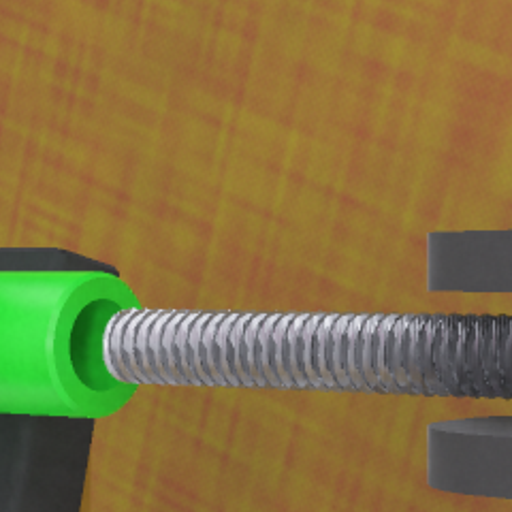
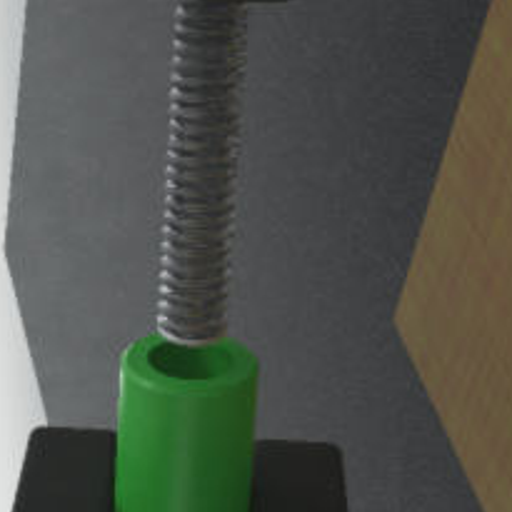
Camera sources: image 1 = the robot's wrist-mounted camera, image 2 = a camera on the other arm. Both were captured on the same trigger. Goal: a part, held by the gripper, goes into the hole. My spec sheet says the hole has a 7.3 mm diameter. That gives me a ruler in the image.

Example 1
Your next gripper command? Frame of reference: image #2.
It's lined up and straight, so slide it straight in.
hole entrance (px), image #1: (102, 345)
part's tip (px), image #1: (126, 345)
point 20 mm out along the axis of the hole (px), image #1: (304, 350)
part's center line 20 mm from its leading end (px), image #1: (331, 351)
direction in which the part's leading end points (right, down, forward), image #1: [-0.85, 0.00, 0.53]
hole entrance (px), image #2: (190, 359)
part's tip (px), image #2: (192, 332)
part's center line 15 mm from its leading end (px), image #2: (202, 162)
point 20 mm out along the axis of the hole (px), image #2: (204, 132)
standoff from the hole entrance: 2 mm
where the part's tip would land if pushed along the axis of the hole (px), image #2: (190, 359)
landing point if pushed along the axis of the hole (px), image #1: (102, 345)
